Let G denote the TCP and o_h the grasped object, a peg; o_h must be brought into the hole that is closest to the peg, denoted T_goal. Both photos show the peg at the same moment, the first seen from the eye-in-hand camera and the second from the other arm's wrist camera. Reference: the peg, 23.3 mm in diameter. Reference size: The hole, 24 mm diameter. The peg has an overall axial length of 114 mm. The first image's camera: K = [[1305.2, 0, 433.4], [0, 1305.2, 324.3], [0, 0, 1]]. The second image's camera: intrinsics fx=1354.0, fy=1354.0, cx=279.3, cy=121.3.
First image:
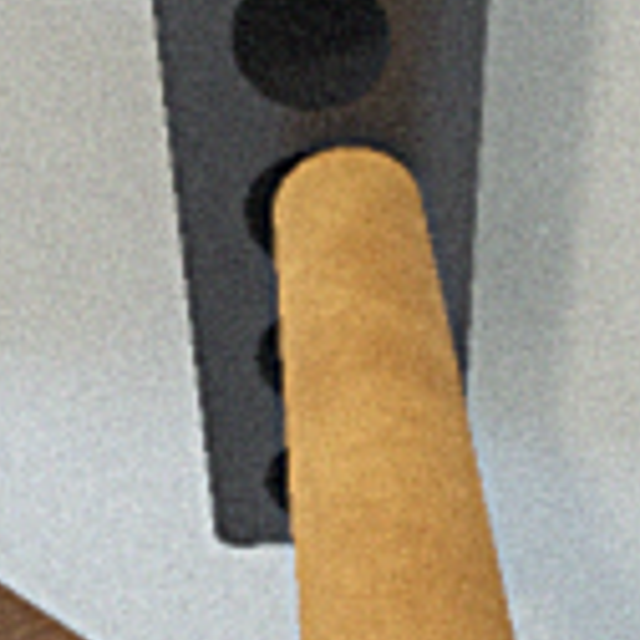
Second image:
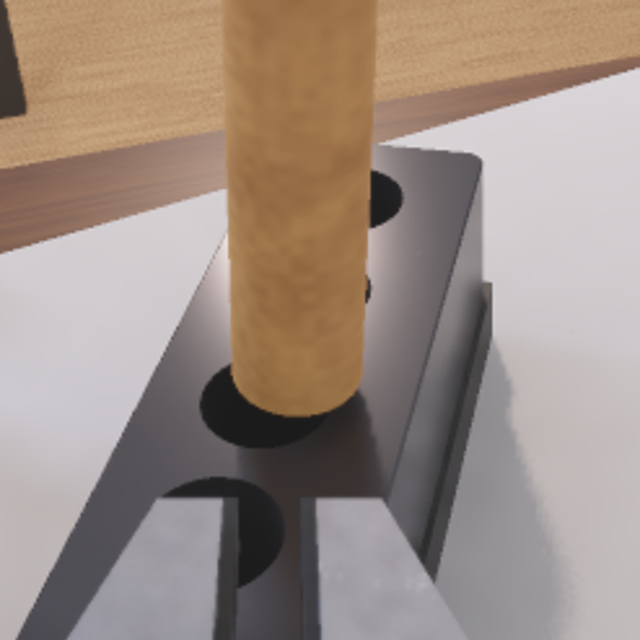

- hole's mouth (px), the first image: (317, 214)
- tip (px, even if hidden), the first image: (347, 205)
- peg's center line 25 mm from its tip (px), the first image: (360, 299)
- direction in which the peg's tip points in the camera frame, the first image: [-0.13, -0.62, 0.78]
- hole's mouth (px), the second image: (266, 399)
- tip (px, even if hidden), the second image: (297, 376)
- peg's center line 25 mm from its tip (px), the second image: (297, 269)
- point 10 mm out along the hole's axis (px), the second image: (261, 357)
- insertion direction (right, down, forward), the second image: [0.08, 0.84, 0.53]
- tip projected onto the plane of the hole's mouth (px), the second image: (298, 389)
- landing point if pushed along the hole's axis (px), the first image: (347, 195)

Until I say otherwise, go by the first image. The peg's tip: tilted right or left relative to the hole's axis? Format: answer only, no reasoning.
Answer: left

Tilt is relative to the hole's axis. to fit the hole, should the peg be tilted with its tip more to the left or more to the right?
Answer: right

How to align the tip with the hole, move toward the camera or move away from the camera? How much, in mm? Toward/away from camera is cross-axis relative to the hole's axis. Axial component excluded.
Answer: 3.9 mm away

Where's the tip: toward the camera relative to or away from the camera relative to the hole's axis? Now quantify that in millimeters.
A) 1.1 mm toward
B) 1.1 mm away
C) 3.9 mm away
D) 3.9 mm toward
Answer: D

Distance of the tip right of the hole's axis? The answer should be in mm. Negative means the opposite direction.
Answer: 4.8

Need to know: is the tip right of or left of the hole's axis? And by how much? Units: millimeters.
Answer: 4.8 mm right

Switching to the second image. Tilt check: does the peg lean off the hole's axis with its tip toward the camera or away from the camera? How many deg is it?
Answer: 1 degree away

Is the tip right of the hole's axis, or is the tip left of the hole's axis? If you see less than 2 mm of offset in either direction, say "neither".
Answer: right

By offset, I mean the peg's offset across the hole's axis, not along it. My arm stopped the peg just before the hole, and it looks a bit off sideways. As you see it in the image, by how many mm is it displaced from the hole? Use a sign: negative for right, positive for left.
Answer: -6.0 mm

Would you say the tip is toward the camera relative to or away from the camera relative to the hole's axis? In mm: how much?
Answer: 1.7 mm away

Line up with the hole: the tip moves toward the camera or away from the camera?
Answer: toward
